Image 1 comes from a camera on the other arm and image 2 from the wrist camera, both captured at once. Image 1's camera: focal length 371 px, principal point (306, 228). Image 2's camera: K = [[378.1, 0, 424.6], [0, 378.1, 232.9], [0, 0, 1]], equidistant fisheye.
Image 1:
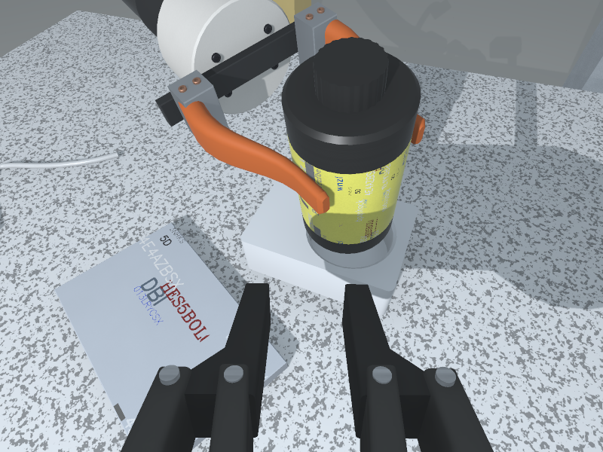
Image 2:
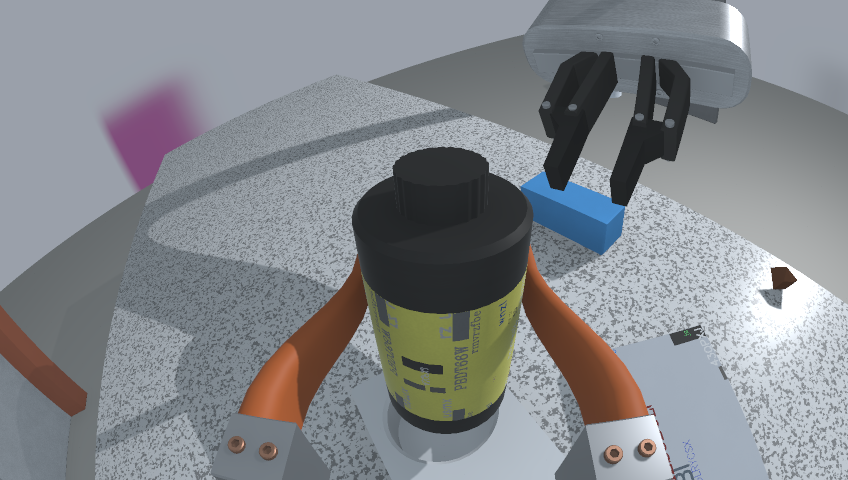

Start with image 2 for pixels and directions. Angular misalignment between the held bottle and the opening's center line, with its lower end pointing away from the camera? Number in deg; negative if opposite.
-1
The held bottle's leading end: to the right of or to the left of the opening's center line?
right
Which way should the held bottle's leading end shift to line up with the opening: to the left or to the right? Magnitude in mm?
left, 7.8 mm
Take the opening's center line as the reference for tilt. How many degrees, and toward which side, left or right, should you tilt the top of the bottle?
10 degrees, left
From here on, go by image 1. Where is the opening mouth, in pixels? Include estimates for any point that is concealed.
(351, 230)
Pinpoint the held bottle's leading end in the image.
(347, 215)
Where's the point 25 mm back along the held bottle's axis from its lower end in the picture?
(347, 191)
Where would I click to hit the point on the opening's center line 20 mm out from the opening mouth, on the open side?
(353, 210)
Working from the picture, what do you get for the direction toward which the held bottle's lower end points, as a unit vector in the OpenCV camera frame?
[0.08, 0.48, 0.87]
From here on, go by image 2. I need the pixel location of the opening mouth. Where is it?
(439, 409)
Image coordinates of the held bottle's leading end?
(446, 384)
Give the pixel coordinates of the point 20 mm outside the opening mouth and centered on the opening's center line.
(432, 392)
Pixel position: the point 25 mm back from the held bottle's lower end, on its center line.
(446, 351)
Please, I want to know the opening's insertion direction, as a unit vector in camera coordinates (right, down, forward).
[0.21, 0.77, 0.60]
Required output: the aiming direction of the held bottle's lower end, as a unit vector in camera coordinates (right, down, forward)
[0.05, 0.83, 0.56]
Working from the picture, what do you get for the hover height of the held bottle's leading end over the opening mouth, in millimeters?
23.4 mm
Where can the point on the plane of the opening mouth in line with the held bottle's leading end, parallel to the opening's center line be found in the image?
(454, 405)
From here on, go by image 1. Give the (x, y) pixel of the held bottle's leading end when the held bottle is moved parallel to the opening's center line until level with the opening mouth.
(344, 237)
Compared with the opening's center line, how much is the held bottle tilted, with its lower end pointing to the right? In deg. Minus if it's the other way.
3
